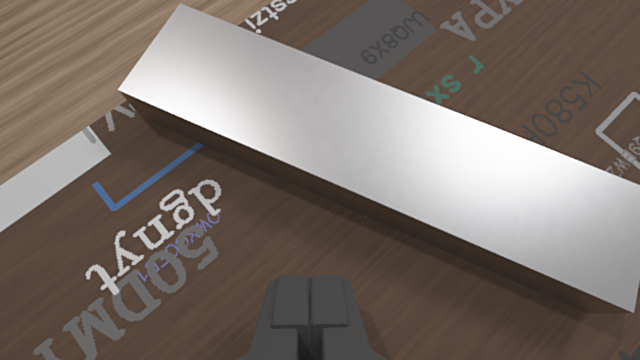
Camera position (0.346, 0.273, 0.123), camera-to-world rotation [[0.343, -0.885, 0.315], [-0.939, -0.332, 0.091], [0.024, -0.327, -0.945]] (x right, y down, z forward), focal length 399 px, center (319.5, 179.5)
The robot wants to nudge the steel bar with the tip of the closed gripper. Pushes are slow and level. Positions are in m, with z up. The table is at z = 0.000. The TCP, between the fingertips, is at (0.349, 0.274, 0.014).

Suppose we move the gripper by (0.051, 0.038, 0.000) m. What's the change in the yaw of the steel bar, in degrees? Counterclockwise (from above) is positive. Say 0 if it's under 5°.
-17
